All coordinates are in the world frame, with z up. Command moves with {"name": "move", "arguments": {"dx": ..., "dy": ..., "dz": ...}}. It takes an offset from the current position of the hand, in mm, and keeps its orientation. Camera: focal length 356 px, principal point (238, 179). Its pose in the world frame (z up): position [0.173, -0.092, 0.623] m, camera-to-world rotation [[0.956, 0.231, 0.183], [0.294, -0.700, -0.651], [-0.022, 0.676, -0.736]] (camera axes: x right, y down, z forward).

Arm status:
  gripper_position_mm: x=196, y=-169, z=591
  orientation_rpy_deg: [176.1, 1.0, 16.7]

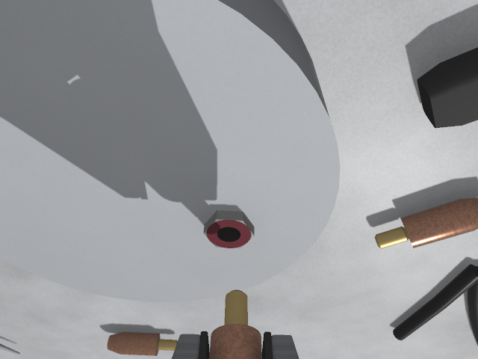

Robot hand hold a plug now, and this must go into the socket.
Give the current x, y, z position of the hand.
x=196, y=-169, z=591
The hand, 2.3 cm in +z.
{"name": "move", "arguments": {"dx": 0, "dy": 0, "dz": 23}}
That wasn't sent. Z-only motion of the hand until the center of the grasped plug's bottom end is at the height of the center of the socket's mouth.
{"name": "move", "arguments": {"dx": 0, "dy": 0, "dz": -12}}
